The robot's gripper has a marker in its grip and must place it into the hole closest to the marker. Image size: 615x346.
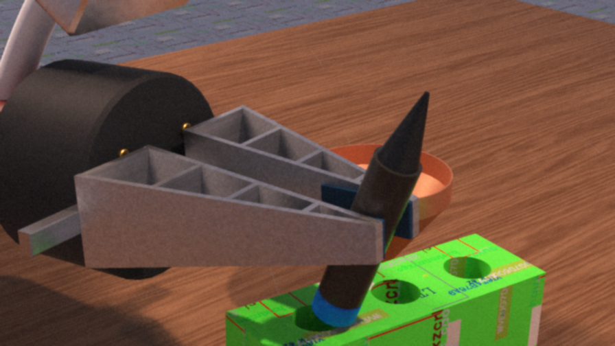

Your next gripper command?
Swing the marker's top 16° left and 11° to the far side, pivoting on its bottom. Move the marker 5.4 mm left and 3.6 mm to the far side. Then slide it straight in.
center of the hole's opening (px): [317, 317]
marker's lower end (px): [333, 312]
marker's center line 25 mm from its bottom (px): [356, 258]
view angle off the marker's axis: 51°
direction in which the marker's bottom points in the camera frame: [-0.29, 0.79, 0.54]
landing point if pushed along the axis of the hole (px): [332, 323]
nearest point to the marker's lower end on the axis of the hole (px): [317, 306]
